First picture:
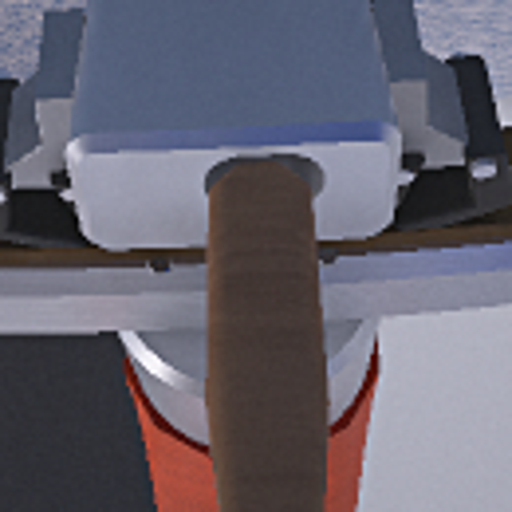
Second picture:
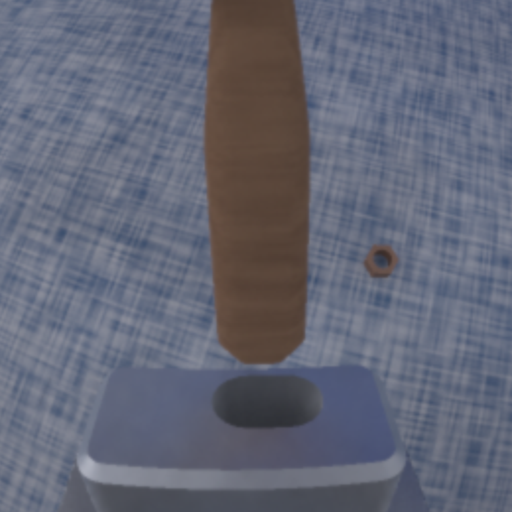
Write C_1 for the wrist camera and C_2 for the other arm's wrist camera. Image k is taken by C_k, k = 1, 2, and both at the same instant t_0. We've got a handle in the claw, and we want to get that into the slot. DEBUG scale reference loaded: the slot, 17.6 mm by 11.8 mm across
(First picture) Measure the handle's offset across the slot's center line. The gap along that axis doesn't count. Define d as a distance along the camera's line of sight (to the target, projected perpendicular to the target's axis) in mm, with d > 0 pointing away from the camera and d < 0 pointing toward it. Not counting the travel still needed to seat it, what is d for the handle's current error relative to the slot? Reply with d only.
-6.4
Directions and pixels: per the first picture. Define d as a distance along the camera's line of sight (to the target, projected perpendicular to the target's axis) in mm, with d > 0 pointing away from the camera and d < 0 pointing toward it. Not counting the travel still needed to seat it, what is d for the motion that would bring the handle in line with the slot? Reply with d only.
6.4
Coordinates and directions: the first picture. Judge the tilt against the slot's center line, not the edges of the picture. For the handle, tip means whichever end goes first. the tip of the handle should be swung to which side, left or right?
left
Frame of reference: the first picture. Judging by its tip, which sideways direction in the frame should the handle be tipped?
Left
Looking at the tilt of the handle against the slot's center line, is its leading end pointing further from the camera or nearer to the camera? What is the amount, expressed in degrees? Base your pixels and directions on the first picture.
0.1° further
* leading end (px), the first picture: (259, 174)
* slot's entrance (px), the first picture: (264, 183)
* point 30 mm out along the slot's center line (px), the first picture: (277, 359)
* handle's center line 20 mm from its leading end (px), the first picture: (263, 292)
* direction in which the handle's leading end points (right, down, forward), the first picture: [-0.04, -0.61, 0.79]
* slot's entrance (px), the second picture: (267, 400)
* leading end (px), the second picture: (261, 354)
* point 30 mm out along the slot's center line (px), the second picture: (272, 230)
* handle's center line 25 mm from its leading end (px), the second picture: (259, 214)
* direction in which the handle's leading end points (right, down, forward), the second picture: [0.04, 0.93, 0.36]
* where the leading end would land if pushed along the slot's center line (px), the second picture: (261, 373)
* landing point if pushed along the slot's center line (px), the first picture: (258, 152)
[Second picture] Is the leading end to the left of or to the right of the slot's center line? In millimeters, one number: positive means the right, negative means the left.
-1.1
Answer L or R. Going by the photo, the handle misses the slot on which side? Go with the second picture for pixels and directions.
L
